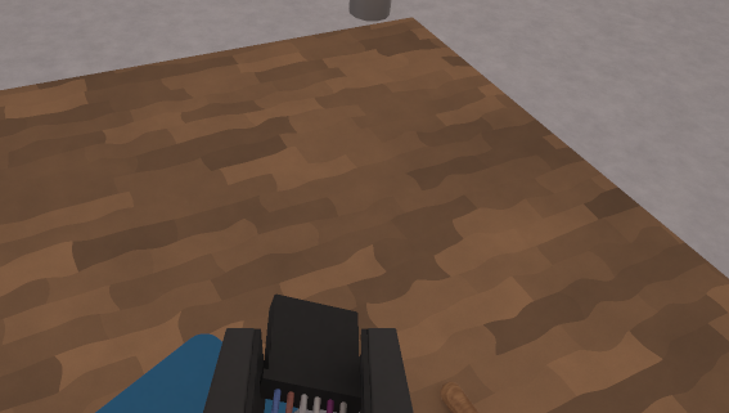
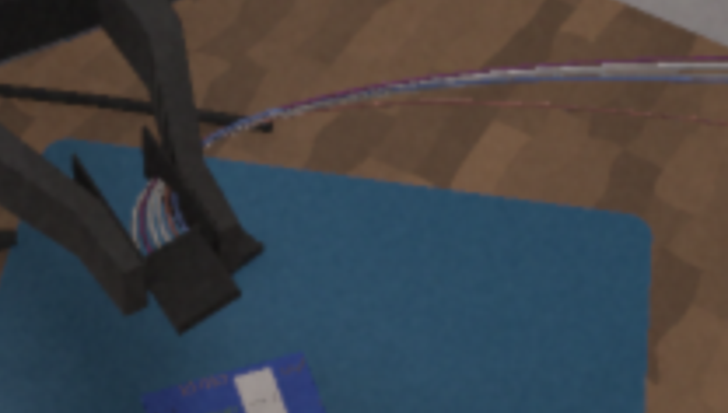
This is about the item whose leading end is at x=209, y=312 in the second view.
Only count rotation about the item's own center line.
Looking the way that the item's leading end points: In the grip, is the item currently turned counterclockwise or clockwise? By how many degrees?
17.5° clockwise
